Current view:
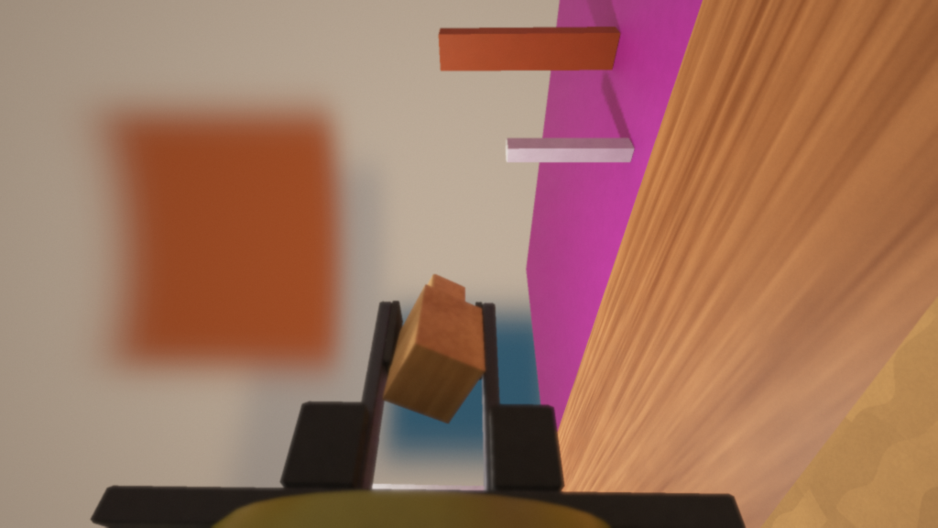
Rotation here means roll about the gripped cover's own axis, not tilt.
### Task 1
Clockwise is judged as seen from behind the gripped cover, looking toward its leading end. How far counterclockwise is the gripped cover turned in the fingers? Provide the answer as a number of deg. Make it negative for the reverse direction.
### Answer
-26
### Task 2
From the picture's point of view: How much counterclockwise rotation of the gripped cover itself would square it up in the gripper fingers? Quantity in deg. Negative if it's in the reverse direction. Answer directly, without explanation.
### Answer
26
